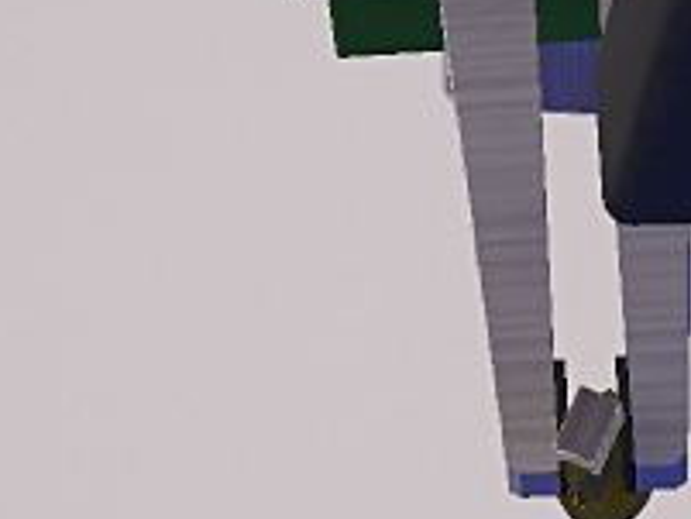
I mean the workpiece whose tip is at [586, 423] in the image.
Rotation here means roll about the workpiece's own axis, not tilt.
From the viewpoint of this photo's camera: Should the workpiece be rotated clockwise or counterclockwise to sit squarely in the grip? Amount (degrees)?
27 degrees counterclockwise

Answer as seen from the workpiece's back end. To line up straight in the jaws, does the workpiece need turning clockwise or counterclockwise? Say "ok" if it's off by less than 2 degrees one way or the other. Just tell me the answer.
Clockwise

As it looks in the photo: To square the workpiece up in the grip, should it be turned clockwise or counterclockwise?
Counterclockwise
